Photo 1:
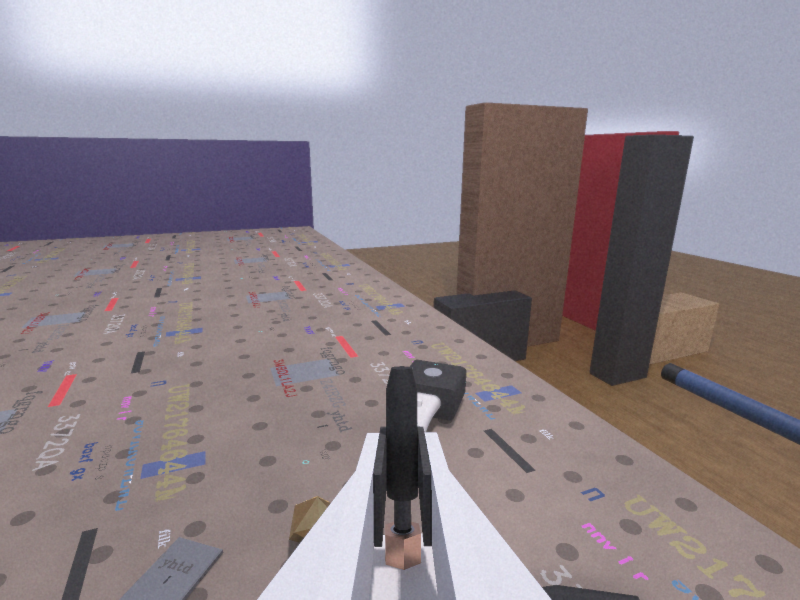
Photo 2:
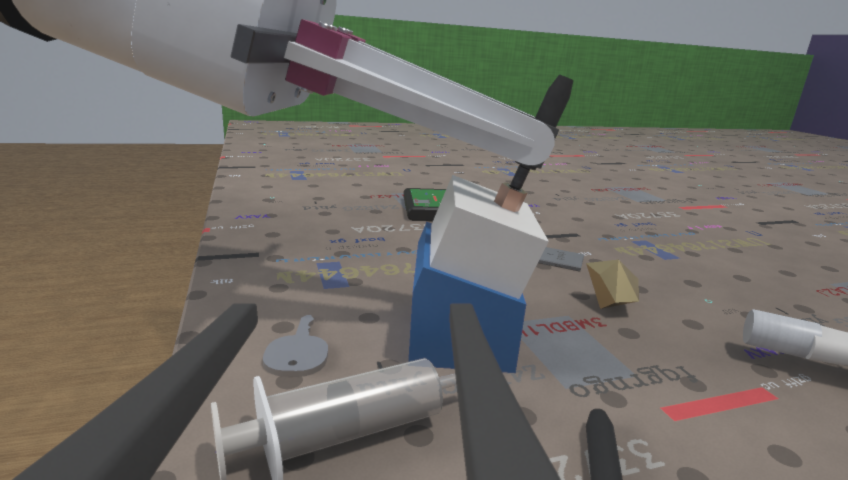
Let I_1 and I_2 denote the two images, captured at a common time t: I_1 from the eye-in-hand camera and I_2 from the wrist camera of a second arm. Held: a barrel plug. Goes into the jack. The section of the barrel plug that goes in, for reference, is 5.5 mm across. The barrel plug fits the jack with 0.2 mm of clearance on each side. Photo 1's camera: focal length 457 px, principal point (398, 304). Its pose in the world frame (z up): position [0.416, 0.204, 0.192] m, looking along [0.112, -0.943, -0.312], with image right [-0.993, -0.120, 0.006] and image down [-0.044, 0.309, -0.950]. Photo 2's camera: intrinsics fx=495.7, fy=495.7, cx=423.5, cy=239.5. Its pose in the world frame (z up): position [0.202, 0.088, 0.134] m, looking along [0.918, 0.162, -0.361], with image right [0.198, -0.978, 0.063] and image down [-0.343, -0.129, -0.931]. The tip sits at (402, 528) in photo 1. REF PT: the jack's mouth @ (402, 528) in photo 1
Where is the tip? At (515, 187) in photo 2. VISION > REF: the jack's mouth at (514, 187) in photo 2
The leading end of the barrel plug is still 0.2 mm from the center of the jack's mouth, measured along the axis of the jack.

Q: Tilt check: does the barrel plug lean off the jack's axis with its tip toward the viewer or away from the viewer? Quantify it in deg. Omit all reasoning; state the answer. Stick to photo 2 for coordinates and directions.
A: 0°
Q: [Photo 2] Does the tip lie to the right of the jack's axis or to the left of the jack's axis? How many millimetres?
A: 0.1 mm right
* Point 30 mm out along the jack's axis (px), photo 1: (401, 436)
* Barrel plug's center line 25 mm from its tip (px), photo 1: (402, 451)
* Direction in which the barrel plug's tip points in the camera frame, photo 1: [0.01, 1.00, 0.02]
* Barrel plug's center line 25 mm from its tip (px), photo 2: (538, 136)
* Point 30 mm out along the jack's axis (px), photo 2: (543, 126)
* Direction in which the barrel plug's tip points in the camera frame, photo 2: [-0.36, 0.87, 0.35]
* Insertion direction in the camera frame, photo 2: [-0.36, 0.87, 0.35]
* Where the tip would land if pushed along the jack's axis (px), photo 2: (515, 188)
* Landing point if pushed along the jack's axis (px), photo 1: (402, 528)
